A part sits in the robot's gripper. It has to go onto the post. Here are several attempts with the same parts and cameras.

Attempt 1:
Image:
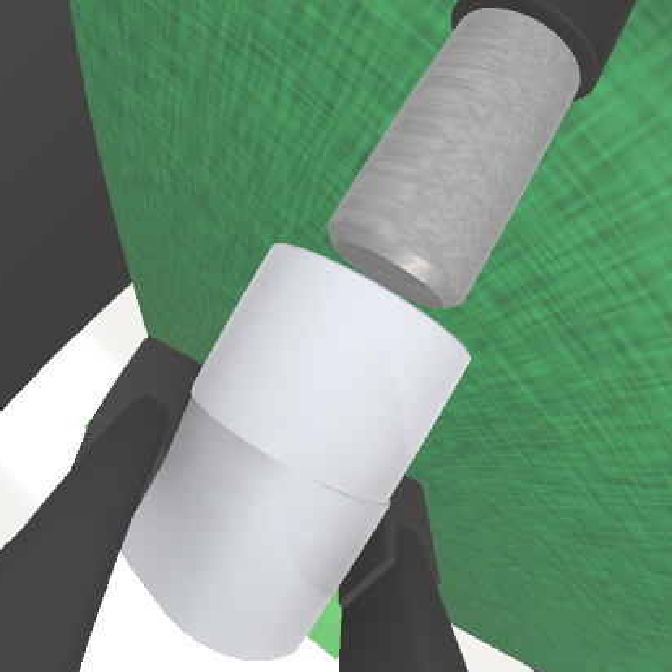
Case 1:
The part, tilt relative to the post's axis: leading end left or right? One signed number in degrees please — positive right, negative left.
0
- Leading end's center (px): (371, 303)
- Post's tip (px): (387, 276)
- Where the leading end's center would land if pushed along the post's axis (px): (387, 275)
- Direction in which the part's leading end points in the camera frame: [0.50, -0.86, -0.07]

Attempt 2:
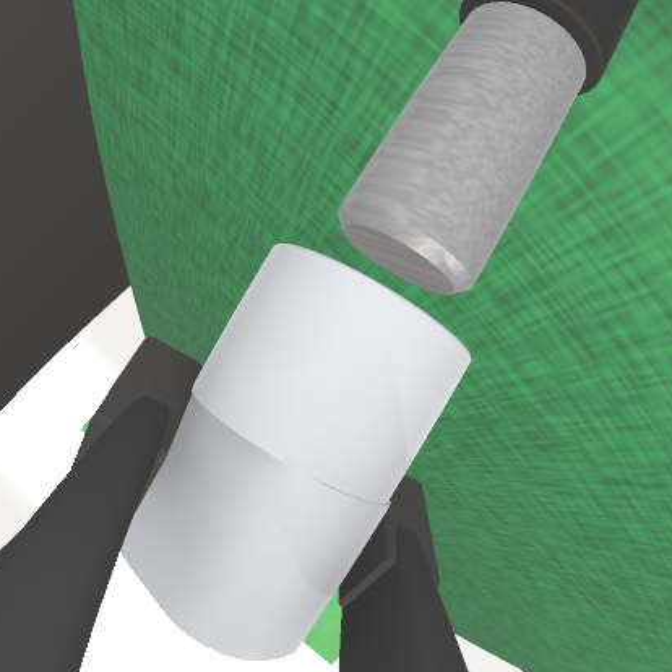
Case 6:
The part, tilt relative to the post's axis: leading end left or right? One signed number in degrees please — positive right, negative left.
0
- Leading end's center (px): (372, 303)
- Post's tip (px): (397, 260)
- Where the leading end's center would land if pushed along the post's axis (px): (398, 260)
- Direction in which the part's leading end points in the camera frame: [0.50, -0.86, -0.06]

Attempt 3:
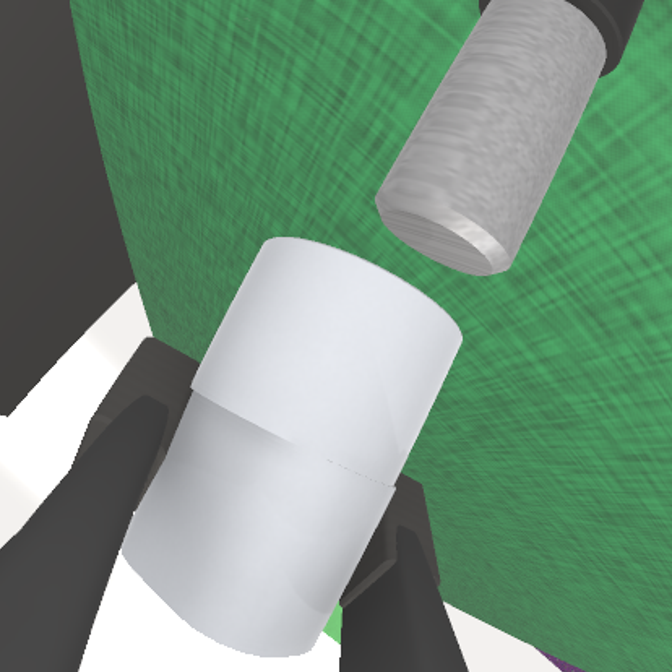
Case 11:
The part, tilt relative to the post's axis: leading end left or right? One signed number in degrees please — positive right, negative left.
-2
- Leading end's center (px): (361, 294)
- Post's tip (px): (436, 244)
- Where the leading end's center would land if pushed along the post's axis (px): (398, 226)
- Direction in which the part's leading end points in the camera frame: [0.44, -0.90, 0.02]

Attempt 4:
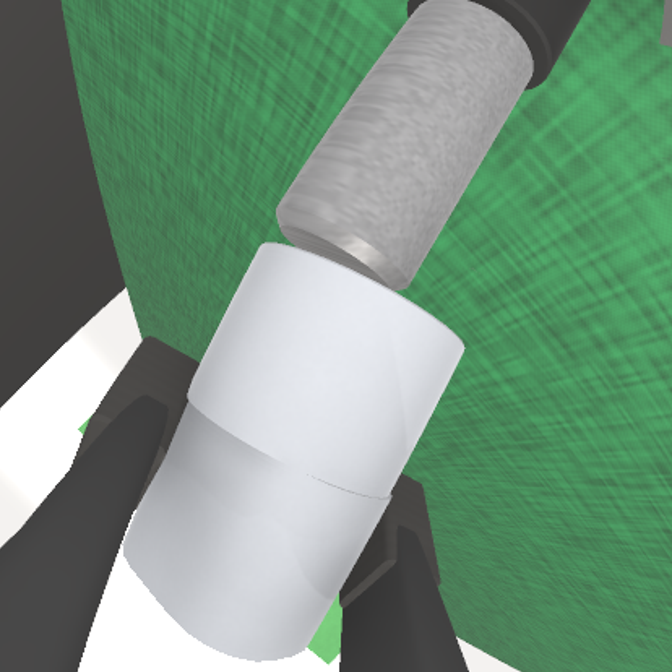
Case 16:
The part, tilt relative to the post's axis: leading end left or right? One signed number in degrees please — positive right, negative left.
-3
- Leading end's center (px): (362, 297)
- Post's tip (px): (334, 260)
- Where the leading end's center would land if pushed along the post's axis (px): (373, 280)
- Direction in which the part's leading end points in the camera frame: [0.46, -0.89, -0.08]
